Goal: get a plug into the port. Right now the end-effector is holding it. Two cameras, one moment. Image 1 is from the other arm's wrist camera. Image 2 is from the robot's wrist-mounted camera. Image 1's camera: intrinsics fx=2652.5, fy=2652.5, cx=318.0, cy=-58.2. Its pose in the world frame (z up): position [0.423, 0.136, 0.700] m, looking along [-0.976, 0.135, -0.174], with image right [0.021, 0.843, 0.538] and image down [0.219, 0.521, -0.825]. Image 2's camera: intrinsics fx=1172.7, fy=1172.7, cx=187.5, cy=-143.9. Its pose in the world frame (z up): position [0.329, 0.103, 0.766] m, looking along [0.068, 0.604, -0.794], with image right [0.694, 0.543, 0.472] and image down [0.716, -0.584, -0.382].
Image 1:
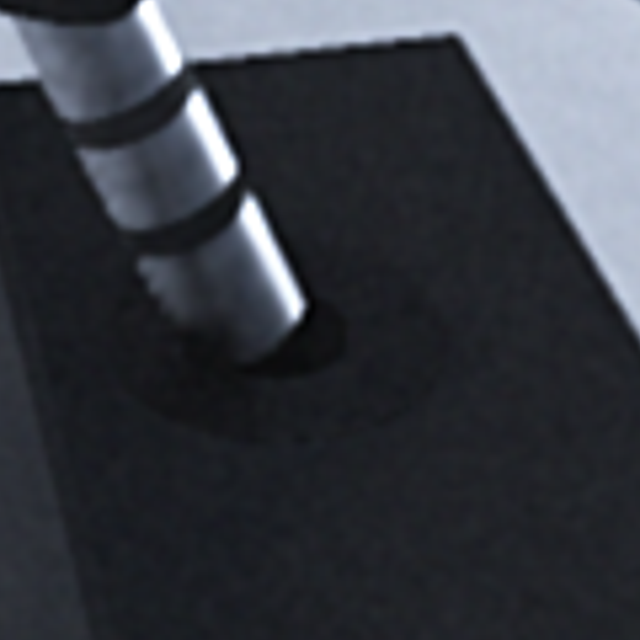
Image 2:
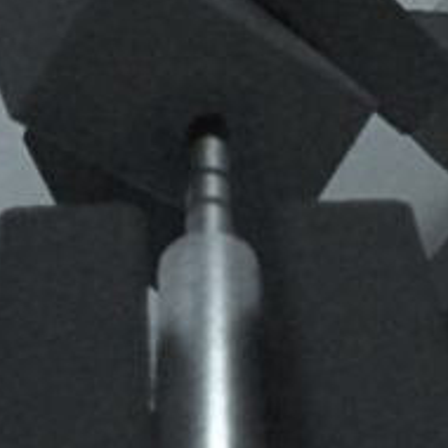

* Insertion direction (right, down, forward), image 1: [-0.02, 0.89, 0.46]
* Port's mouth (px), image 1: (277, 335)
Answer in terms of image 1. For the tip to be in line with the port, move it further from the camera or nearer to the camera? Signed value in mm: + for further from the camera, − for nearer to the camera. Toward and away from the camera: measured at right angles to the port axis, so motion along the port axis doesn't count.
+0.9
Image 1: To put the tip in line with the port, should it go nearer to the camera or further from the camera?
Further
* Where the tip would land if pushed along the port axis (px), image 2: (207, 148)
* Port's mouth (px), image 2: (207, 134)
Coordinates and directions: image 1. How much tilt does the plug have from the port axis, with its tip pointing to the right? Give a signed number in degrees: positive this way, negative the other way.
+23
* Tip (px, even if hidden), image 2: (209, 150)
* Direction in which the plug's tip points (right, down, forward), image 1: [0.37, 0.83, 0.42]
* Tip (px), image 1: (247, 337)
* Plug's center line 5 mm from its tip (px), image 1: (175, 192)
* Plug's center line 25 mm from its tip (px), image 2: (209, 392)
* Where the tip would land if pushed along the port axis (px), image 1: (247, 355)
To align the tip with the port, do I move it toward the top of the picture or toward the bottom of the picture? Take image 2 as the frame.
Up
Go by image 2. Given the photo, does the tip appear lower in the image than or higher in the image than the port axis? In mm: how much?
Lower, 1.2 mm
